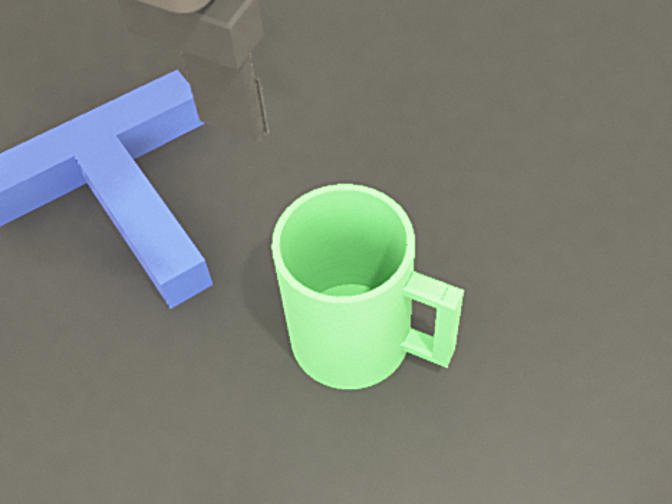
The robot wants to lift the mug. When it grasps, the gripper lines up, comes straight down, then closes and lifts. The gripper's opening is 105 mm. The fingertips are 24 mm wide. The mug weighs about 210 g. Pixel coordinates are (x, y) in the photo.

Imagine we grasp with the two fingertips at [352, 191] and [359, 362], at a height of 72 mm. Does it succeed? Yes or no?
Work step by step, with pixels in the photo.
Way in: clear.
The fingers overlap it by 28 mm from their tips.
Width at the pads: 70 mm
Once gripped, the pads press on it head-on.
Weight: about 210 g
Center of mass: [358, 301], 3 mm horizontally from the middle of where it's gripped
The pads can hold that.
Answer: Yes
